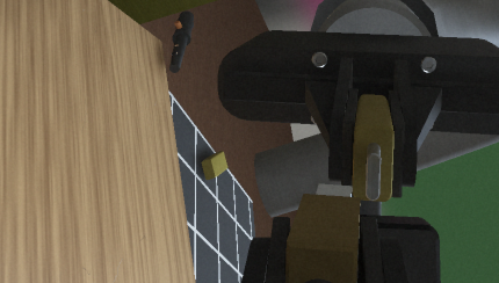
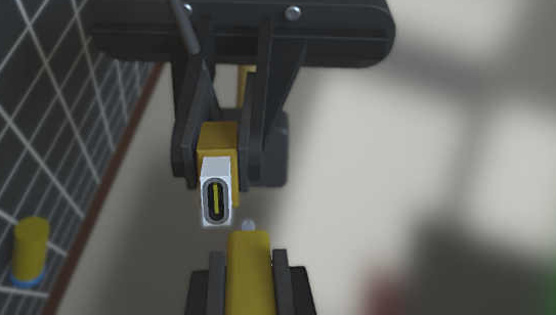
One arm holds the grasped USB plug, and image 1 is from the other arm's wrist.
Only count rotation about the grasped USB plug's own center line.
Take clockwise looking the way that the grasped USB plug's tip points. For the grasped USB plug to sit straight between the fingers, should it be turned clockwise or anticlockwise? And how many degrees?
0°
